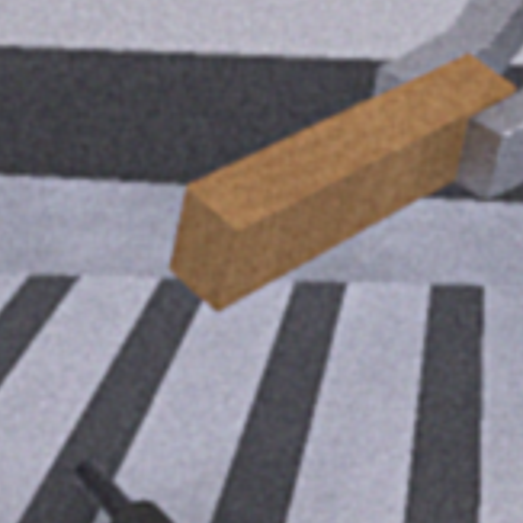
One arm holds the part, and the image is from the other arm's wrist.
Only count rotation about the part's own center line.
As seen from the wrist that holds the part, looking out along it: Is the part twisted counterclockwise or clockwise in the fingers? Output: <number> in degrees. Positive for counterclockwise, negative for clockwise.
9
